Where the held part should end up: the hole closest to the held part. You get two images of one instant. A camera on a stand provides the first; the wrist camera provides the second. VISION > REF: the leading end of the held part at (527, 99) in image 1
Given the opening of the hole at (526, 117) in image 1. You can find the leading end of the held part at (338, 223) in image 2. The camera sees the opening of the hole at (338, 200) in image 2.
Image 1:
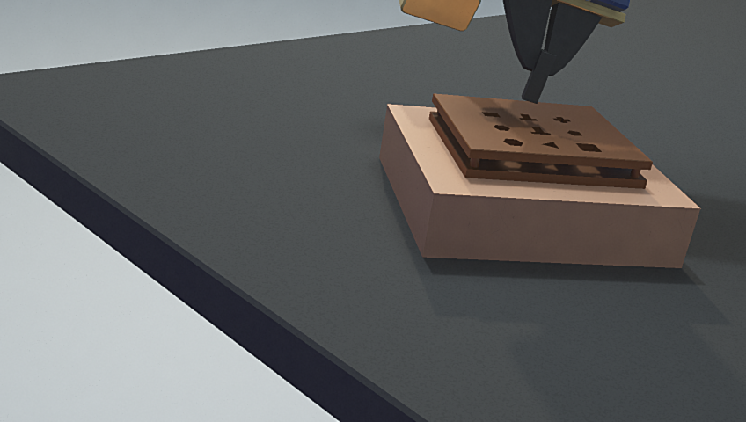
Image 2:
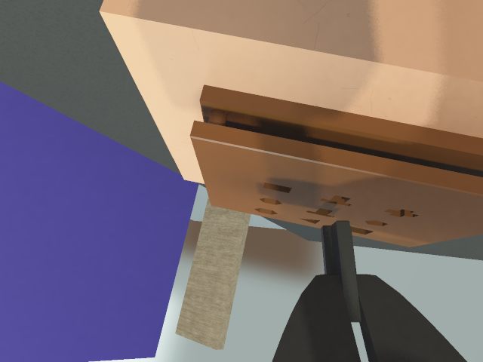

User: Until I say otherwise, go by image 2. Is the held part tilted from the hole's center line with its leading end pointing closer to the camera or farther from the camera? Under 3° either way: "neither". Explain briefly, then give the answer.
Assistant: If it were straight, the held part would be seen about 78° from end-on
It's seen about 78° from end-on
Its back end leans 78 - 78 = 0°
So: neither

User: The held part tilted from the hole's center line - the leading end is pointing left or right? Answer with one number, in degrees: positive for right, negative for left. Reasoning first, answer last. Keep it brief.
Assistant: Leading end at (338, 223)
20 mm back along its center line: (345, 286)
If it were straight, that would be at (330, 284)
The difference has a component of 14.3 px right
At about 3.33 px/mm, that's 14.3 / 3.33 = 4.3 mm
Its back end leans asin(4.3 / 20) = 12° that way, so its leading end points left
So: -12

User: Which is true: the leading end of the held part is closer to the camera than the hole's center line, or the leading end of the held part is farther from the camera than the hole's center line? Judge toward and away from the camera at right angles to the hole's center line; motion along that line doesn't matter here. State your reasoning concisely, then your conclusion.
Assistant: Image 2: leading end at (338, 223), hole at (338, 200)
Image 1: leading end at (527, 99), hole at (526, 117)
Let g be the gap along the axis, d the offset away from image 2's camera, and s the offset to the right in image 2
s ≈ 0.9 mm
In image 2 it looks 7.8 mm out along the axis: 0.96 g + 0.27 d = 7.8
In image 1 it looks -2.1 mm across the axis (right is positive): 0.6 d + 0.8 s = -2.1
Solving: g = 9.4 mm, d = -4.7 mm
So: Closer

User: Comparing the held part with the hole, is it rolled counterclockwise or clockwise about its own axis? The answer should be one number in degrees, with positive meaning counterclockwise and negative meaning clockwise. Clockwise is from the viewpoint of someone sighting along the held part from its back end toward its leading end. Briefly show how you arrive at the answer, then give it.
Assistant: Across its leading end, its midline runs from (323, 223) to (353, 223)
Matched to the hole, that would run from (323, 223) to (352, 223)
So it's rolled about 1° counterclockwise
So: +1

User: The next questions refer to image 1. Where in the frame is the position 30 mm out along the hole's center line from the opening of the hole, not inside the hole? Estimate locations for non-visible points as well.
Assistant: (537, 68)

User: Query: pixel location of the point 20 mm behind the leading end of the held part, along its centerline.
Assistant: (539, 68)

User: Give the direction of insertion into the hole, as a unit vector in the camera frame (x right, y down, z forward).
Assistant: [-0.14, 0.90, 0.42]

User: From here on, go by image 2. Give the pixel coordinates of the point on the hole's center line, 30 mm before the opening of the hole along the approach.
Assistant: (327, 286)

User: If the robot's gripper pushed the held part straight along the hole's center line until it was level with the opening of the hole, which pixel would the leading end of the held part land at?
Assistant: (341, 197)

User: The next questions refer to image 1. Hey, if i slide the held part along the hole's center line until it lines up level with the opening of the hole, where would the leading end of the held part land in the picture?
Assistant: (523, 114)

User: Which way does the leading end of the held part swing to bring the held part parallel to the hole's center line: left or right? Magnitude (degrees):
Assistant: 10° right
